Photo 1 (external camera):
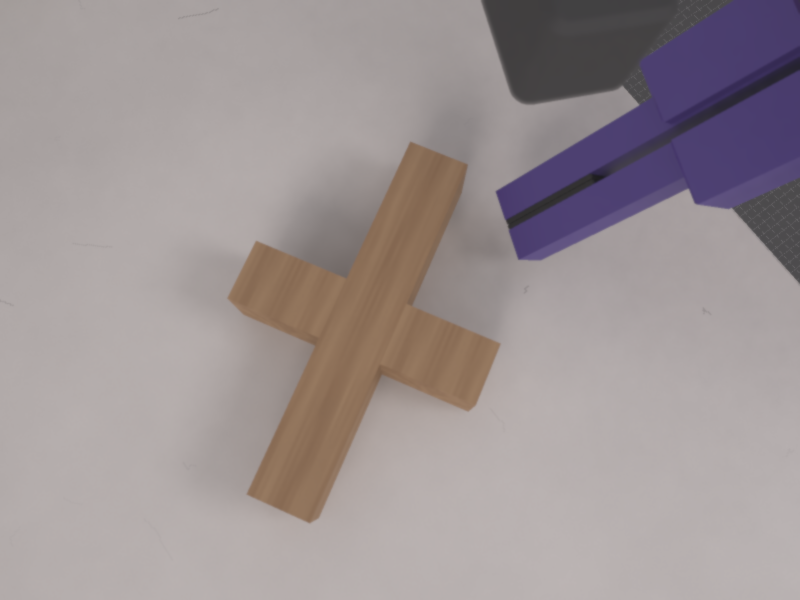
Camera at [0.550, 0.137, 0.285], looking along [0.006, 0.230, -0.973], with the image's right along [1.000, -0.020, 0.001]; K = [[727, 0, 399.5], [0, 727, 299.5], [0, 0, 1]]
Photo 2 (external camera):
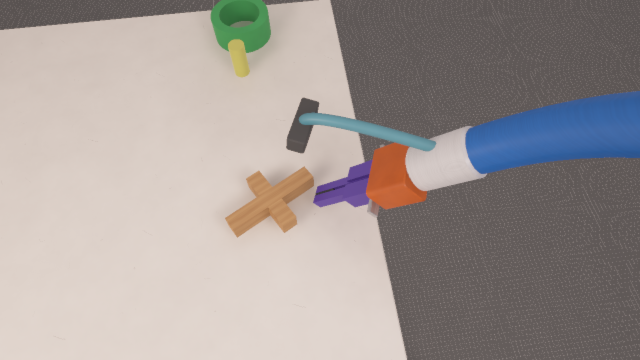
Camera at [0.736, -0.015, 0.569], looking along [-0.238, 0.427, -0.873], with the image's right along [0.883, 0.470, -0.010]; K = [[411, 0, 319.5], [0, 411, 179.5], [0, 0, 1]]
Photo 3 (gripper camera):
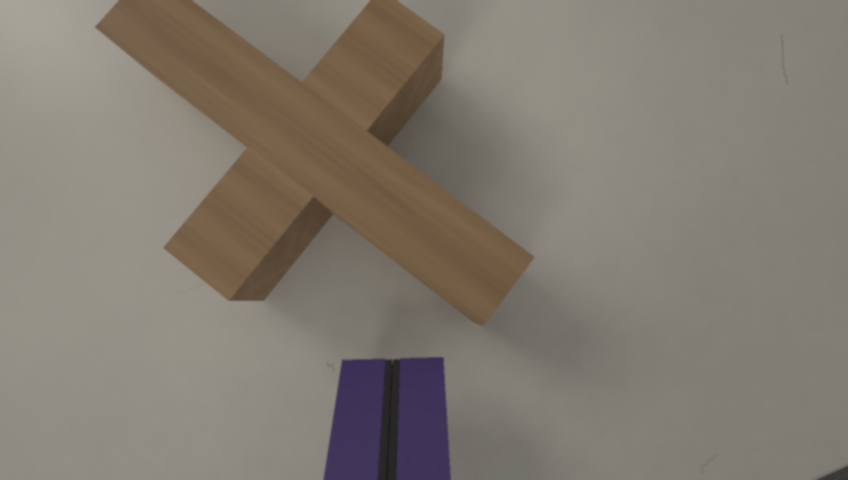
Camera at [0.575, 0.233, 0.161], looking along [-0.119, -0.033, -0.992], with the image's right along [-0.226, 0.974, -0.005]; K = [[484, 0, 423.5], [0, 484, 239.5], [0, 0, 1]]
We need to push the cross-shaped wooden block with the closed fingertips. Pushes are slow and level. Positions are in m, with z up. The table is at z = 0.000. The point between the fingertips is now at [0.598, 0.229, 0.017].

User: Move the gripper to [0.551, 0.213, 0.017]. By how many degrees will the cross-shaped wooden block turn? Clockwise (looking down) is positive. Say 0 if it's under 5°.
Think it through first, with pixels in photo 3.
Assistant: The push goes from [394, 375] to [378, 208].
In photo 3, it goes mostly up.
The center of mass is at [318, 153].
The push's line passes right of the center of mass.
Pushing up, right of the center of mass, turns it counterclockwise.
Answer: -18

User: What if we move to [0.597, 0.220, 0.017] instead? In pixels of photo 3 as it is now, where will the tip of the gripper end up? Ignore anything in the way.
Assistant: [364, 366]

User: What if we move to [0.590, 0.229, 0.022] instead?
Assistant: [399, 350]
